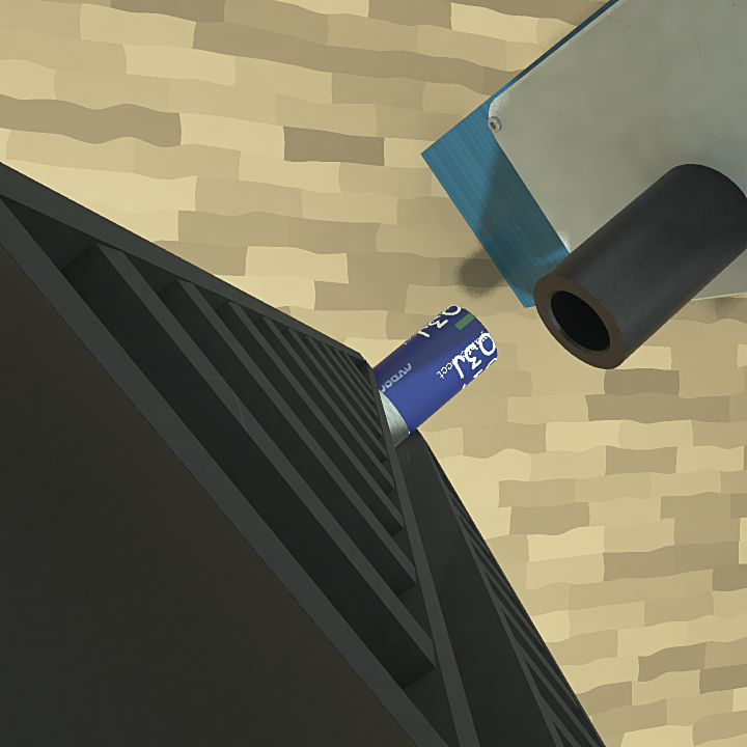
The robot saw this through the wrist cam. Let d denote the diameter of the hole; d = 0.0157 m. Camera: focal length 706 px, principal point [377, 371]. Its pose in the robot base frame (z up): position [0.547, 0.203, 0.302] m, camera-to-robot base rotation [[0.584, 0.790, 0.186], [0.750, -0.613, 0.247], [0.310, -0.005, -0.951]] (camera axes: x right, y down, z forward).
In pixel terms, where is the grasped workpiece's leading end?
[472, 332]

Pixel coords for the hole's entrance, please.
[577, 323]

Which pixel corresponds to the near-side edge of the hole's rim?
[593, 311]

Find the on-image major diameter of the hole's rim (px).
76

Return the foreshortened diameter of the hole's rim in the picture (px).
37

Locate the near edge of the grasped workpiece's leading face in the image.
[482, 322]

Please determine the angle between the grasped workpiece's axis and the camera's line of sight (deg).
68

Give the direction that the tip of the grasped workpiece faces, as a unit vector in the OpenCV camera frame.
[0.75, -0.61, 0.25]

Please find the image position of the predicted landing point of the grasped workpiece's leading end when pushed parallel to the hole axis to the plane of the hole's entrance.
[543, 273]

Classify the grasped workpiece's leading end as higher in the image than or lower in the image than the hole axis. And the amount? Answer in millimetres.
12 mm higher

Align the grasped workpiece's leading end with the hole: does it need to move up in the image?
No

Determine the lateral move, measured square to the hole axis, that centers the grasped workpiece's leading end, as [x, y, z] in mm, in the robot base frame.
[12.8, 0.0, 0.2]

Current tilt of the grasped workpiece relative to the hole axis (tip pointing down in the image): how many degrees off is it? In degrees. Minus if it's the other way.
0

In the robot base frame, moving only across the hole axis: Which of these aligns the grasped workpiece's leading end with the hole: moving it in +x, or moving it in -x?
+x

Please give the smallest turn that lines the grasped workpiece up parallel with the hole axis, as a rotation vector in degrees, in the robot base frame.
[0, 0, 0]

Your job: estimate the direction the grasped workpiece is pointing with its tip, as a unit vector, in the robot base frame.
[0.00, 1.00, 0.00]
